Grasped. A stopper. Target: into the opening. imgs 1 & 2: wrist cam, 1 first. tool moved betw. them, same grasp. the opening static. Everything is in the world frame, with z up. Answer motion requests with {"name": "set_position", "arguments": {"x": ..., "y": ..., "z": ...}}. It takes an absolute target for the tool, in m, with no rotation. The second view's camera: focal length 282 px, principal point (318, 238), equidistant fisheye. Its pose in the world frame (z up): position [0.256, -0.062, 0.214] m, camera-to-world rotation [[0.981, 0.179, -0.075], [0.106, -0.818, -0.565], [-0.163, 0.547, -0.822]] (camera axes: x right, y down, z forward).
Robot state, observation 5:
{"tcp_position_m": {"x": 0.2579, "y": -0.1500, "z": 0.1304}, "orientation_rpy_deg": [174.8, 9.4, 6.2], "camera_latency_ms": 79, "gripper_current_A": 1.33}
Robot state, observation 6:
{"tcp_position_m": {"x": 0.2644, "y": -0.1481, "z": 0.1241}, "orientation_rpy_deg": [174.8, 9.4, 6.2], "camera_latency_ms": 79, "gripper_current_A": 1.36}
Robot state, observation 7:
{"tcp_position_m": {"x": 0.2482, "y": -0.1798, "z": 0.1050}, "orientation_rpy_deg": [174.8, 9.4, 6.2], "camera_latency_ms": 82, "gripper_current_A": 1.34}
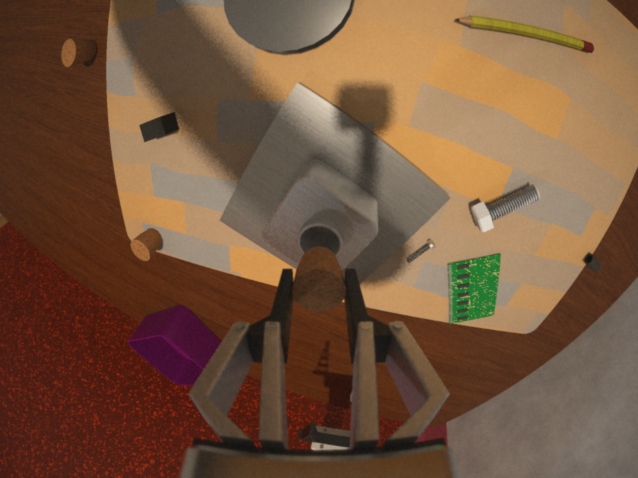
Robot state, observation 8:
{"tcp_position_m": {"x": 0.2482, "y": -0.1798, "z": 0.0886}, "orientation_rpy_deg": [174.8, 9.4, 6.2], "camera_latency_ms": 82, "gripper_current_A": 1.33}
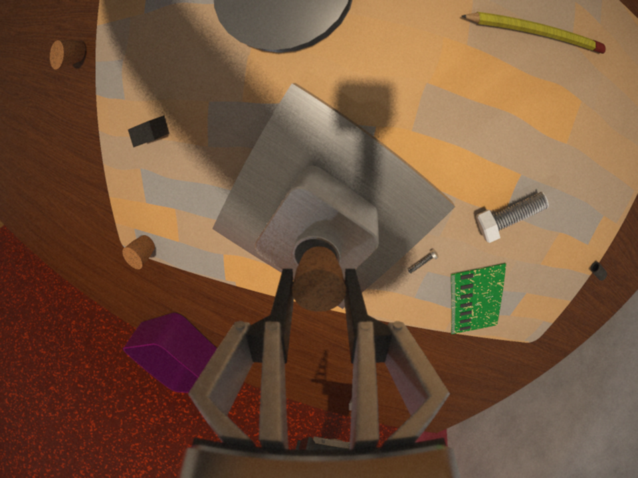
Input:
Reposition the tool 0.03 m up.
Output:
{"name": "set_position", "arguments": {"x": 0.2482, "y": -0.1798, "z": 0.1186}}
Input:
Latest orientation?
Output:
[174.8, 9.4, 6.2]
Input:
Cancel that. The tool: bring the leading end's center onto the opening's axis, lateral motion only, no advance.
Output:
{"name": "set_position", "arguments": {"x": 0.2454, "y": -0.1791, "z": 0.0886}}
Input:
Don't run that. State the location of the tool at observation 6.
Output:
{"x": 0.2644, "y": -0.1481, "z": 0.1241}
